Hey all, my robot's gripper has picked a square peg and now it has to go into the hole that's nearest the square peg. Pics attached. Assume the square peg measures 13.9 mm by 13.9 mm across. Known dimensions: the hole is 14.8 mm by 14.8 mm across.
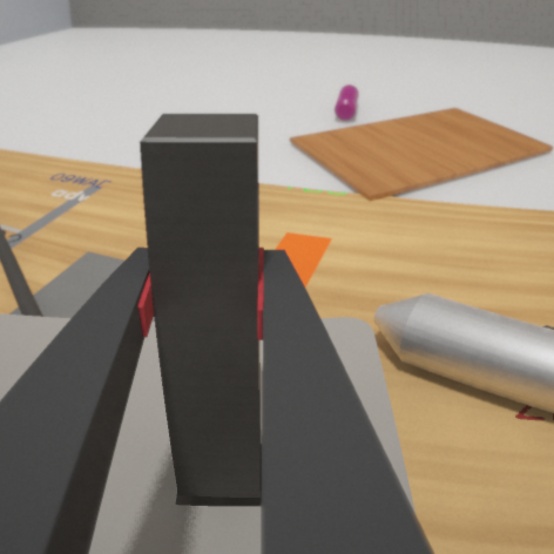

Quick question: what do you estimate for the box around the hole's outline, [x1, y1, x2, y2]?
[175, 443, 263, 506]

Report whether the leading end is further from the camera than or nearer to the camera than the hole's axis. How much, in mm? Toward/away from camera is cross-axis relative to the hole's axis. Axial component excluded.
Further, 0.3 mm

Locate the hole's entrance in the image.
(221, 473)

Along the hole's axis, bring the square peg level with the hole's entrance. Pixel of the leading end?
(222, 472)

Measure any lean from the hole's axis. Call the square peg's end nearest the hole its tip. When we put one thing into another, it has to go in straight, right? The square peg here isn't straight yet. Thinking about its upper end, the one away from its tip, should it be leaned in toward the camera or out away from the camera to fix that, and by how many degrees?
In toward the camera, 4 degrees.

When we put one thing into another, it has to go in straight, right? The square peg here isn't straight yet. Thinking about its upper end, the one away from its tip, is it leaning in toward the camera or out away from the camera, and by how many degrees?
Out away from the camera, 4 degrees.

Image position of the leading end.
(221, 469)

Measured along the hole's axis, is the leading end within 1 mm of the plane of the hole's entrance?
Yes

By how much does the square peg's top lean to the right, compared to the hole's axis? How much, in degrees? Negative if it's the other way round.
+3

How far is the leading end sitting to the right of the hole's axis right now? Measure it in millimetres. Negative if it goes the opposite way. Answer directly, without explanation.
+0.2

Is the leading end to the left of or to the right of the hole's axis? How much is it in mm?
Right, 0.2 mm

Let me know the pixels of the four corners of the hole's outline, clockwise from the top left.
(185, 443), (263, 443), (261, 506), (175, 504)

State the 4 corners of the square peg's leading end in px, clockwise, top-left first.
(189, 443), (258, 445), (257, 497), (181, 494)

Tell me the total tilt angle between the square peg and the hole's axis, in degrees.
5°
